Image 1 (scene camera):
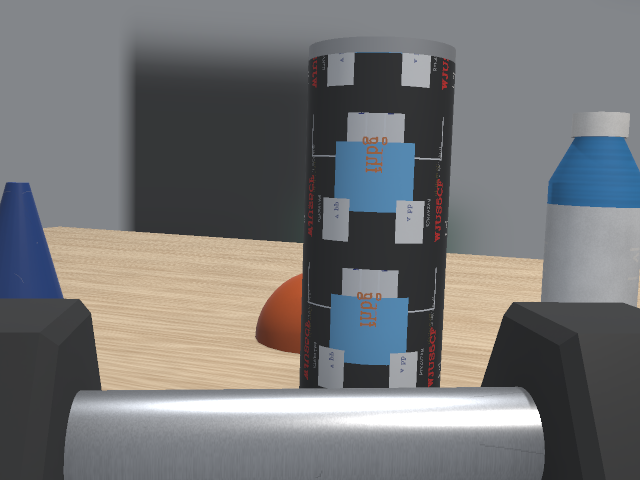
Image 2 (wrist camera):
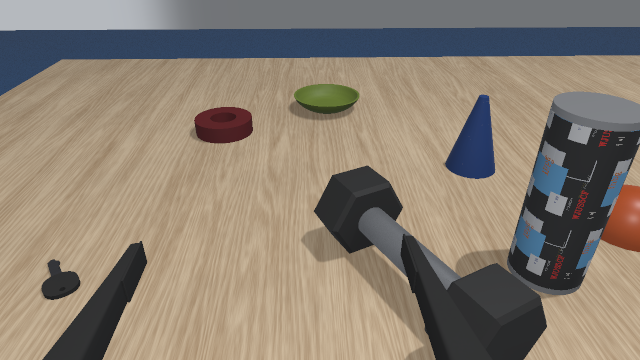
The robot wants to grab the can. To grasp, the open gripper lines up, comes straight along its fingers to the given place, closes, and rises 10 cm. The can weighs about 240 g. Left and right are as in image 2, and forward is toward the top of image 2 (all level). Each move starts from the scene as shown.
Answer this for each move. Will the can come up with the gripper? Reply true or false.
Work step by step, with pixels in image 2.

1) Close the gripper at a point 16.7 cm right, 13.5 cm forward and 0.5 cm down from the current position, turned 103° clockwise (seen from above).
Open fingertips: (587, 145) and (544, 89)
Their height above the table: 12.9 cm
Way in: clear.
The fingers overlap it by 0.5 cm from their tips.
They meet a corner or a slope.
That's too steep for friction to hold.
Answer: false

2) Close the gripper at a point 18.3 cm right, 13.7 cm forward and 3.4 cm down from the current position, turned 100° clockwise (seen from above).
Open fingertips: (601, 190) and (551, 126)
Their height above the table: 10.0 cm
Way in: clear.
The fingers overlap it by 2.0 cm from their tips.
Width at the pads: 5.0 cm
Once gripped, the pads press on it about 15° from head-on.
Weight: about 240 g
Center of mass: (568, 197)
The pads can hold that.
Answer: true

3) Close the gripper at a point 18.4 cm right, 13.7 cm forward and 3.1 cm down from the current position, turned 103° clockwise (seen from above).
Open fingertips: (601, 185) and (556, 123)
Their height above the table: 10.3 cm
Way in: clear.
The fingers overlap it by 2.2 cm from their tips.
Width at the pads: 5.1 cm
Once gripped, the pads press on it about 15° from head-on.
Weight: about 240 g
Center of mass: (568, 197)
The pads can hold that.
Answer: true
